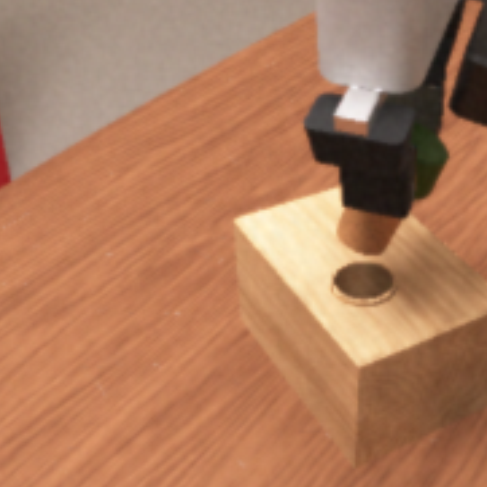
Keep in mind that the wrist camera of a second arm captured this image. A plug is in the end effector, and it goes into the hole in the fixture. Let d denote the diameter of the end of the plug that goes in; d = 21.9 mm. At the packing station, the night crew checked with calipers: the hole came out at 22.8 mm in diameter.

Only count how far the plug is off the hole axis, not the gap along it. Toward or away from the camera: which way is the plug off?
Toward the camera
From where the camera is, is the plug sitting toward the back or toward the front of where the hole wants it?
front
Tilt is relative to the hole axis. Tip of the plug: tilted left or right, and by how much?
Left by 19°
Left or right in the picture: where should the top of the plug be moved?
Left
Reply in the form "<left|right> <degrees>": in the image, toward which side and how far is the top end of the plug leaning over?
right 19
